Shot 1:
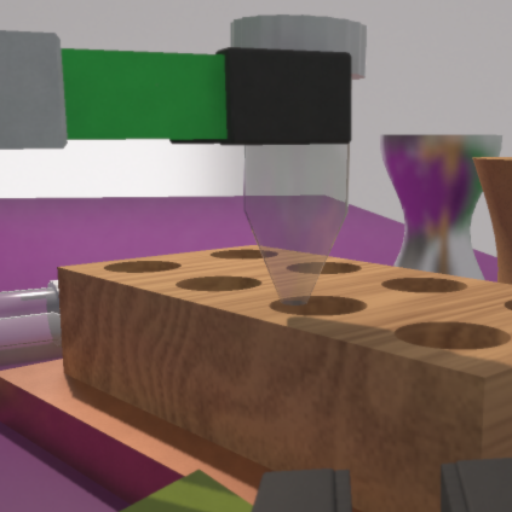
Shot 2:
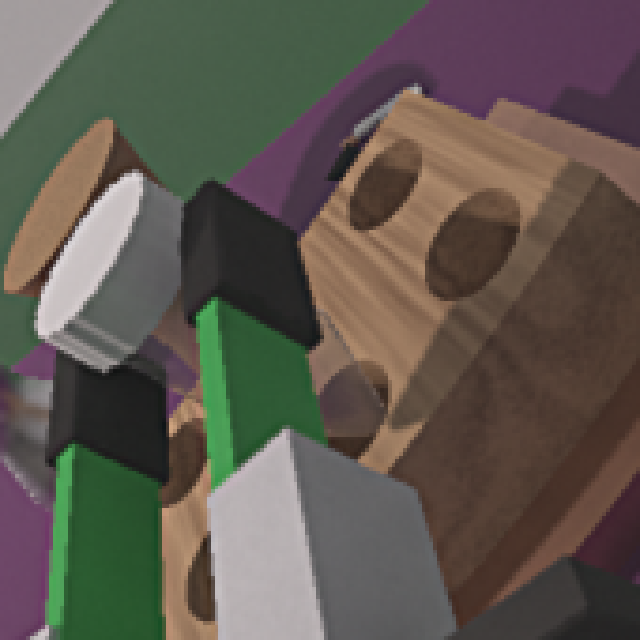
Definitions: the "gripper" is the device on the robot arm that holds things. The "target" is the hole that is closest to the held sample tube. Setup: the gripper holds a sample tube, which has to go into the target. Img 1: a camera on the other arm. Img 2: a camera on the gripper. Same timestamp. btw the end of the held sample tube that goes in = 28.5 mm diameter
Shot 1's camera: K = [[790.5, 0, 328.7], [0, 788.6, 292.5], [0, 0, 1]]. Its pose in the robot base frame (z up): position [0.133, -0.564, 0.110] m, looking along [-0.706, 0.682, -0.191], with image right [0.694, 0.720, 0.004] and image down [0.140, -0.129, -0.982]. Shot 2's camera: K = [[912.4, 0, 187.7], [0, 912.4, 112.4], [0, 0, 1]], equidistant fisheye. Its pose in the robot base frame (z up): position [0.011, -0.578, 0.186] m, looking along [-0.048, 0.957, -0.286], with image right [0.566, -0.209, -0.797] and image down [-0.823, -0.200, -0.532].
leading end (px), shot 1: (293, 302)
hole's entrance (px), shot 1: (318, 305)
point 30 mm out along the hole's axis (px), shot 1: (318, 204)
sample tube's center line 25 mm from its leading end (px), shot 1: (295, 212)
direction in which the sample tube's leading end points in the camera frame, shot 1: [-0.03, 0.98, 0.18]
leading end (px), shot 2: (375, 420)
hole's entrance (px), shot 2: (344, 416)
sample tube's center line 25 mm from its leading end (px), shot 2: (288, 371)
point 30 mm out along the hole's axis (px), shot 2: (245, 363)
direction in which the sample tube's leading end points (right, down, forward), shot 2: [0.80, 0.54, 0.26]
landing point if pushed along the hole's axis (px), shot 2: (388, 426)
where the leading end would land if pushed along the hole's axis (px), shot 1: (294, 316)
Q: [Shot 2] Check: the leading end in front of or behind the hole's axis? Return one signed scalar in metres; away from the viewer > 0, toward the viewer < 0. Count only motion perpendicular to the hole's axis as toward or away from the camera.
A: -0.0167
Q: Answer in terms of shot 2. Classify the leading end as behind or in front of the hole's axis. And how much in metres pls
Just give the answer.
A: 0.0167 m in front
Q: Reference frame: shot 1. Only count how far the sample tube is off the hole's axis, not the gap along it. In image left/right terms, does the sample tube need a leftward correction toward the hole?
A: No
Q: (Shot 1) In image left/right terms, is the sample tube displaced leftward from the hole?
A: Yes
